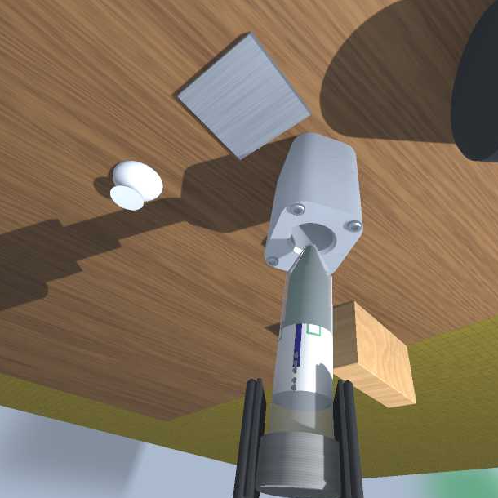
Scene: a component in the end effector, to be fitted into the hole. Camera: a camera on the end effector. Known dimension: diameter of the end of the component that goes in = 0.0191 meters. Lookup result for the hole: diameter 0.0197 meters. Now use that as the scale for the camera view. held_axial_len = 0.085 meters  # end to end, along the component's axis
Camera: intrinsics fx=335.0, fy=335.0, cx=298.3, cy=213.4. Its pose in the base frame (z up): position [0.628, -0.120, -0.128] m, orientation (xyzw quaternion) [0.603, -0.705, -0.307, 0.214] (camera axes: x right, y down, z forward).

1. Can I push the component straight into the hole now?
Yes. It's lined up and straight, so push it straight in.
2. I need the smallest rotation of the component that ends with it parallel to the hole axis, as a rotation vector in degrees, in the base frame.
[0, 0, 0]
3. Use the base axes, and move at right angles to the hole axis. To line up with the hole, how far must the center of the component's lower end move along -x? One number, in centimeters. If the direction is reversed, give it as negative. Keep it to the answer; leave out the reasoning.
0.0
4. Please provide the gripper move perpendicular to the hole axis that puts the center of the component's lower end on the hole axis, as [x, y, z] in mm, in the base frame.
[-0.1, -0.2, 0.0]
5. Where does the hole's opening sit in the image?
(311,240)
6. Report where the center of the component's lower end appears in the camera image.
(310,246)
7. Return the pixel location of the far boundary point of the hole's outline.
(310,254)
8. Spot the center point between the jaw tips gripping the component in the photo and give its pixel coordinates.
(299,392)
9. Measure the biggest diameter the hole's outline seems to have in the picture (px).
43 px
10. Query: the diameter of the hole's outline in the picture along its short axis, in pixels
29 px
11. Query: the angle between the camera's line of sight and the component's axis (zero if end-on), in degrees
49°
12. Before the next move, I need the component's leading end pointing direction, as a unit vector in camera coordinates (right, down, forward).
[0.07, -0.69, 0.72]
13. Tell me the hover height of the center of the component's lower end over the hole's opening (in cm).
0.4 cm
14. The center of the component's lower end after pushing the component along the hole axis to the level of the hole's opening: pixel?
(311,240)
